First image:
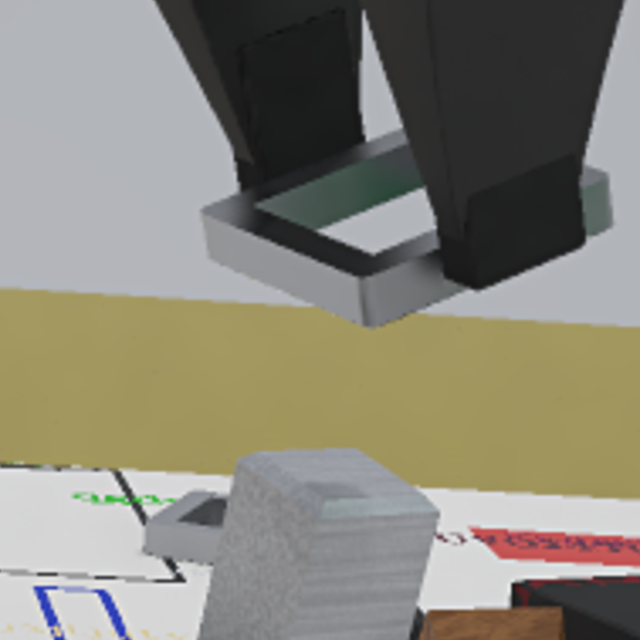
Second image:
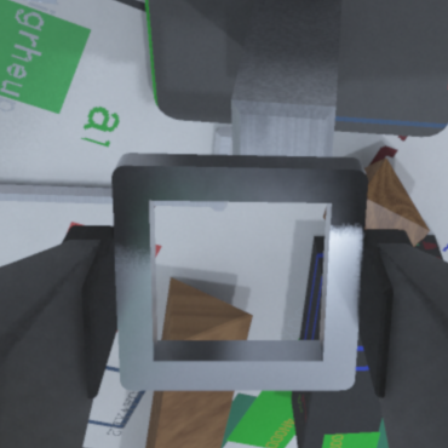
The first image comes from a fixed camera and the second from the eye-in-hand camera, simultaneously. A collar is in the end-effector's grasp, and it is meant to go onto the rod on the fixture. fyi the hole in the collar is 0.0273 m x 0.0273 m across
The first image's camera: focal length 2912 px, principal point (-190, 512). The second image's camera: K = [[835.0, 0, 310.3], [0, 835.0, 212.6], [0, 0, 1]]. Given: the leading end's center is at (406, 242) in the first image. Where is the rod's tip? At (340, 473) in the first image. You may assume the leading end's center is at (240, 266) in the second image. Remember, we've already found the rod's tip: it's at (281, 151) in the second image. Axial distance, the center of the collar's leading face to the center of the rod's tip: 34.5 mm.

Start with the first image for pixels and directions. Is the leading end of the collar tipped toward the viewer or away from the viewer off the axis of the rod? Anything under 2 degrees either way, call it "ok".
away

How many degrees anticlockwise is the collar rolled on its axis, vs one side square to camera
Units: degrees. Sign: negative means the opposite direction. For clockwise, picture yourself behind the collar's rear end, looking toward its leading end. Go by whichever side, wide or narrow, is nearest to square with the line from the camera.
33

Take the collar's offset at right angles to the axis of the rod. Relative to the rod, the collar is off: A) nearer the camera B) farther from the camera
A

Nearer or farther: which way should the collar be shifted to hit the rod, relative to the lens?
Farther

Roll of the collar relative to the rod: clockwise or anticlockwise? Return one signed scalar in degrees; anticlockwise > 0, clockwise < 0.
0

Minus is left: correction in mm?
-1.3 mm

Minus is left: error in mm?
1.3 mm

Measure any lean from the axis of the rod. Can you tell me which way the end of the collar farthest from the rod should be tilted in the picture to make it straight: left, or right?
Right
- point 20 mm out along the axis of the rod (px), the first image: (373, 335)
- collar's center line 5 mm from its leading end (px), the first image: (401, 207)
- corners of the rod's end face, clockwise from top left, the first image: (258, 451), (355, 447), (424, 494), (325, 500)
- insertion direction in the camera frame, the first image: [-0.15, 0.91, 0.39]
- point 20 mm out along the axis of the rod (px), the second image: (272, 217)
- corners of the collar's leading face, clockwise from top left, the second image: (117, 151), (363, 156), (349, 368), (126, 368)
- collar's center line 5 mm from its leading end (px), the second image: (240, 279)
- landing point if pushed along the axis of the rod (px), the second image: (261, 143)
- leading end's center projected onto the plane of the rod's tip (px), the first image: (348, 485)

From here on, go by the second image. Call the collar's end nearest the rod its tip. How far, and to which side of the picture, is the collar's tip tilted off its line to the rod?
4° to the left

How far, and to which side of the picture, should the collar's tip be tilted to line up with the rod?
4° to the right

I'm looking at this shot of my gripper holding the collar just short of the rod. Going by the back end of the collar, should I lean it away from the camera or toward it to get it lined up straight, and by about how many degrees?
Away from the camera, 21°
